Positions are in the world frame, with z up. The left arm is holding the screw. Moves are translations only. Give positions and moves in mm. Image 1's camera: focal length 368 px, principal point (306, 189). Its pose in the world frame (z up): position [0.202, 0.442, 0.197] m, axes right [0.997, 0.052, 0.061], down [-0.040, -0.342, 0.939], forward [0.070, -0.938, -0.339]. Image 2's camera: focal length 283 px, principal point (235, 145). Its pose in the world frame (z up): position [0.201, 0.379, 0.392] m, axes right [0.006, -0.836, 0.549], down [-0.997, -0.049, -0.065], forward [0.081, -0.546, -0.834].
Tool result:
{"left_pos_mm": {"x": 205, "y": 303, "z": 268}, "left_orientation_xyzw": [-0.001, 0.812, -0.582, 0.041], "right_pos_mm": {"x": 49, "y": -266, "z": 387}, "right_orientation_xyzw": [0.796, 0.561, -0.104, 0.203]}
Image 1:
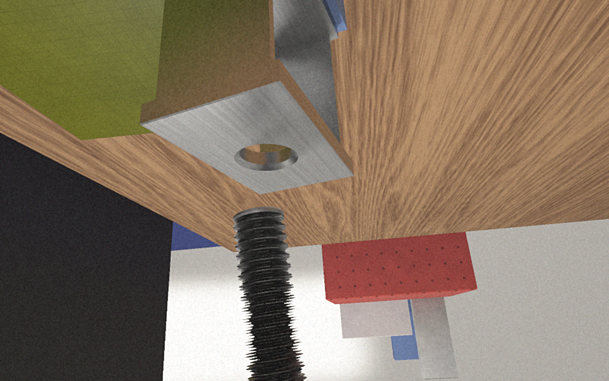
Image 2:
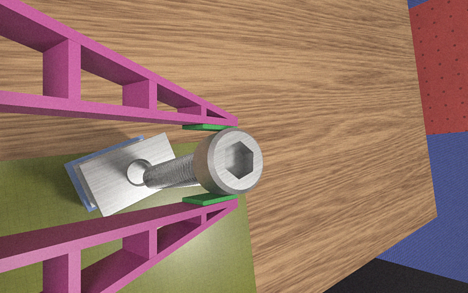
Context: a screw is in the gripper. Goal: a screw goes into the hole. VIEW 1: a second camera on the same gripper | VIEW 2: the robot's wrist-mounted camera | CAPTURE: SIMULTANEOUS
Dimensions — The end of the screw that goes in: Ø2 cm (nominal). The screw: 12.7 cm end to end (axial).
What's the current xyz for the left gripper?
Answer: {"x": 205, "y": 303, "z": 268}
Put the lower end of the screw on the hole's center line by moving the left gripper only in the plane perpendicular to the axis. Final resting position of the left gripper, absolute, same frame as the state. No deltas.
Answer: {"x": 209, "y": 309, "z": 268}
